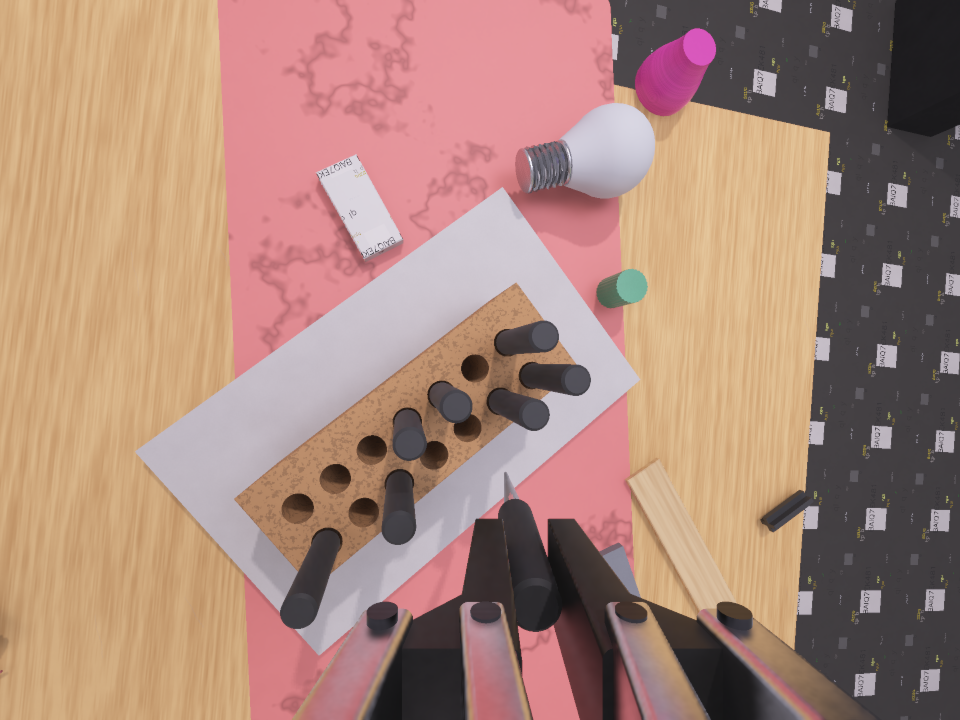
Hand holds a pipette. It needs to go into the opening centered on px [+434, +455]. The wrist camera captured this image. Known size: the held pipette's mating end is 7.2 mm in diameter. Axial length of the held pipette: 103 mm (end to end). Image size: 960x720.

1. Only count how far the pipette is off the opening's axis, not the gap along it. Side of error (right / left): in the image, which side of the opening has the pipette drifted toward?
Right
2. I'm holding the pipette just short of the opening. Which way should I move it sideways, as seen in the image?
Left.
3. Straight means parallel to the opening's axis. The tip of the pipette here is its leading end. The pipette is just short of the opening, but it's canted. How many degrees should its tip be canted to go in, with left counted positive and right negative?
+11°
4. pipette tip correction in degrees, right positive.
-11
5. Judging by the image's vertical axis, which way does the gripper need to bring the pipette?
Up
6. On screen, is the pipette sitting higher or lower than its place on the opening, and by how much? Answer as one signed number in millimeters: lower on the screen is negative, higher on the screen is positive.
-8 mm
